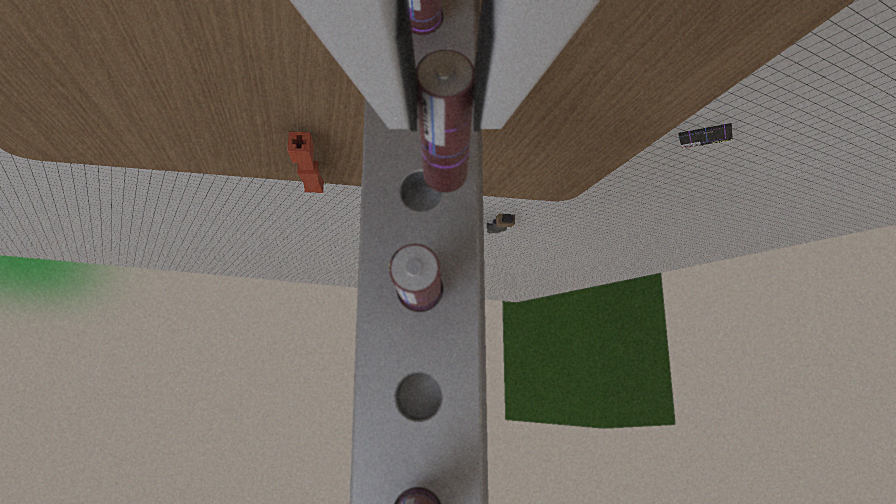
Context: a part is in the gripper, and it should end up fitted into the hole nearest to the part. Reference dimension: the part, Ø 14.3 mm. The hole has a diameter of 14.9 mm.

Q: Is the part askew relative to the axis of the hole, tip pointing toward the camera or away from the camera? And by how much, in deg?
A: Toward, 7 degrees
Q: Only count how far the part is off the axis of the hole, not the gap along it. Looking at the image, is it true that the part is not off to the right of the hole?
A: No
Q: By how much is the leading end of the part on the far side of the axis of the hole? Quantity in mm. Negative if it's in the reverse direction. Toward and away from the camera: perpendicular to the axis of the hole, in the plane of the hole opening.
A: -1.8
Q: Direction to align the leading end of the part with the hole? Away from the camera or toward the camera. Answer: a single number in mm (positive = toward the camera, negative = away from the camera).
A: -1.8
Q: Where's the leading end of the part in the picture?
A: [445, 173]
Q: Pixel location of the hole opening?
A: [421, 190]
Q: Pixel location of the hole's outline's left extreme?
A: [400, 191]
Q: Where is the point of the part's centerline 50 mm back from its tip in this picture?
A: [445, 72]
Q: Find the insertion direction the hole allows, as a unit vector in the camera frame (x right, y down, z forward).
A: [0.00, 0.24, 0.97]
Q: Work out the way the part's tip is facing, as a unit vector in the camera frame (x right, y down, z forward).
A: [0.00, 0.35, 0.94]
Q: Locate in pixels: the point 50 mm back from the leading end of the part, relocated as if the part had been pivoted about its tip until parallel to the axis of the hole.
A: [445, 94]
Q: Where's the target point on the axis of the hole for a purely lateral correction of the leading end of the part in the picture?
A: [418, 169]
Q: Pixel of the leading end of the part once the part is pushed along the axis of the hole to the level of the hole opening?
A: [445, 193]
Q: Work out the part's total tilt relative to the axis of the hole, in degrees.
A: 7 degrees
